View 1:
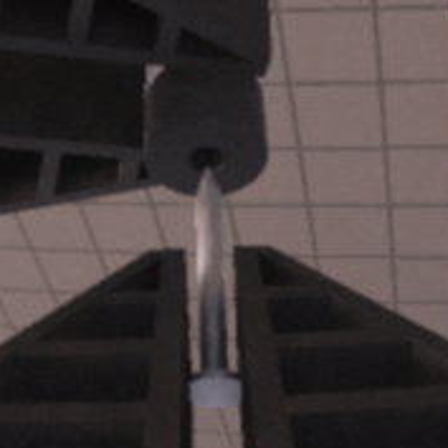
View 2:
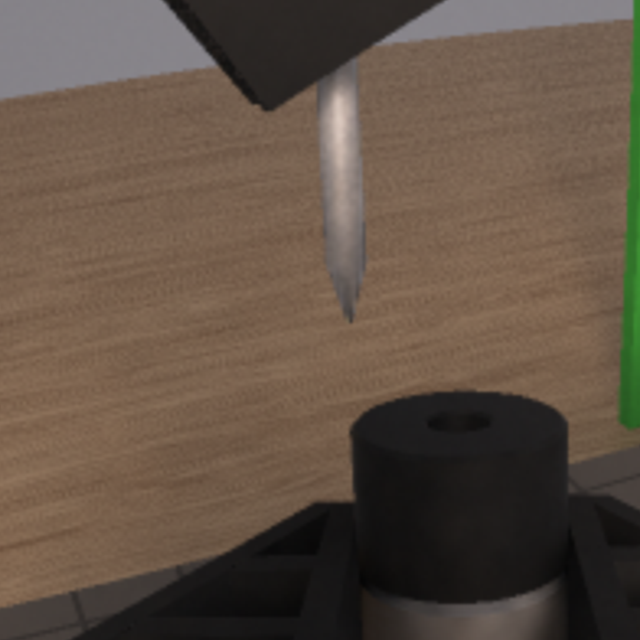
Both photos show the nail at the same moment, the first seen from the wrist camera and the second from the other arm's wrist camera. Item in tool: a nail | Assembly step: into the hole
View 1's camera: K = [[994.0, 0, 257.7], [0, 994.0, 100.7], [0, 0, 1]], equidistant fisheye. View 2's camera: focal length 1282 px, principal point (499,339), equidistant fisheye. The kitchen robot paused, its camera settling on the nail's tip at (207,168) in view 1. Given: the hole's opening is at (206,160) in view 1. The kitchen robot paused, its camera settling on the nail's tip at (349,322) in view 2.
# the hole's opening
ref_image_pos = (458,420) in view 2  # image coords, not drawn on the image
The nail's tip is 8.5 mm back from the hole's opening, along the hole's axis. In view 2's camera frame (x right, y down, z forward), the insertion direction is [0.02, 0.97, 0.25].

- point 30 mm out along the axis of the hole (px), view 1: (213,354)
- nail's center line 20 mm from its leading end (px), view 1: (212,305)
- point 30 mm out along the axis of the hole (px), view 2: (449,24)
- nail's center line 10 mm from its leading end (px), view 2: (342,188)
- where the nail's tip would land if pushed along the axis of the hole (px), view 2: (355,431)
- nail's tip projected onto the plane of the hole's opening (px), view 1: (206,118)
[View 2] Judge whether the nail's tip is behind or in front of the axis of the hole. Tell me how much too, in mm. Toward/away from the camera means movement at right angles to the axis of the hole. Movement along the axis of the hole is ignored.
in front, 2 mm
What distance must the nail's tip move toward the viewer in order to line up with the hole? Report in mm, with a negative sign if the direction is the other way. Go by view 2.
-2
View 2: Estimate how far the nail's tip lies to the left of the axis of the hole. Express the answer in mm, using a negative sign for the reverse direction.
8
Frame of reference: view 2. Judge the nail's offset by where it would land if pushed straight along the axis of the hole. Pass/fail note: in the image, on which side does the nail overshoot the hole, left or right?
Left
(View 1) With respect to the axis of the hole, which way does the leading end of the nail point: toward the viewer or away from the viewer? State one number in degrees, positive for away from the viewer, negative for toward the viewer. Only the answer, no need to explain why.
1
